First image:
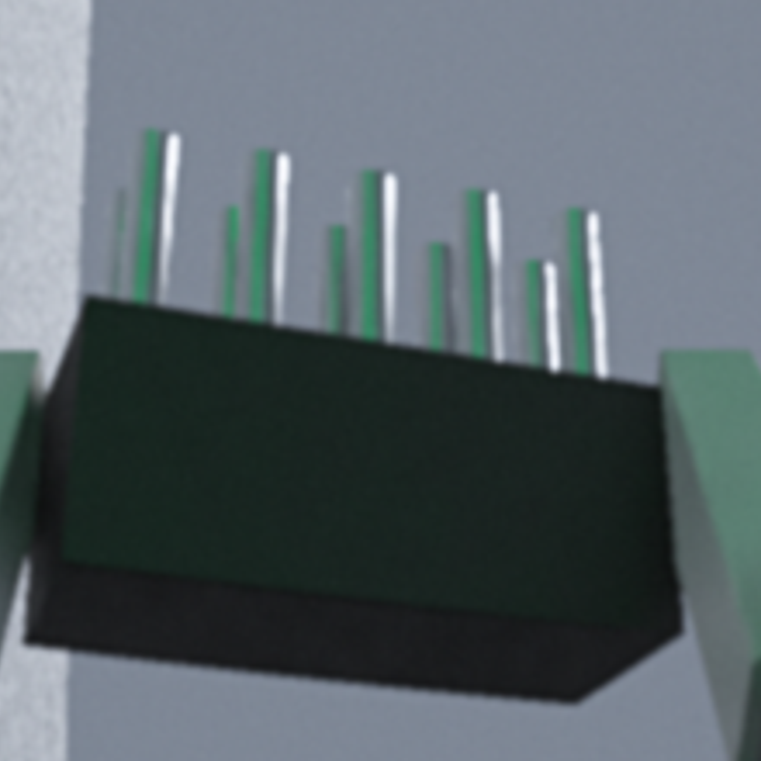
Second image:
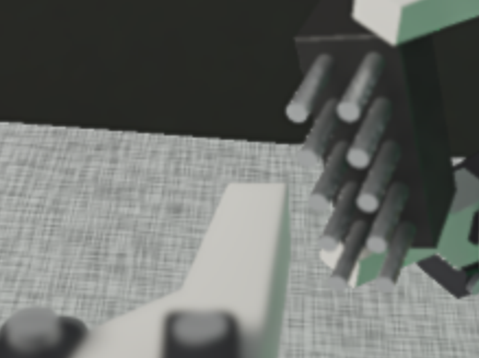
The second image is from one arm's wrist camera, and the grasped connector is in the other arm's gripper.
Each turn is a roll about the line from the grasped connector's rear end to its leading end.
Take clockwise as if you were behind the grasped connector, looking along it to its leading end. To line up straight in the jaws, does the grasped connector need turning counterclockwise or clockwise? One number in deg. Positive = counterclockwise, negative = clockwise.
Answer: 18
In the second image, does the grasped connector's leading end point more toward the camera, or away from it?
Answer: toward
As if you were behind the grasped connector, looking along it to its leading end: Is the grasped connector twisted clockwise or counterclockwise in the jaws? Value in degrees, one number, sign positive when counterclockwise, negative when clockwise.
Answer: -18
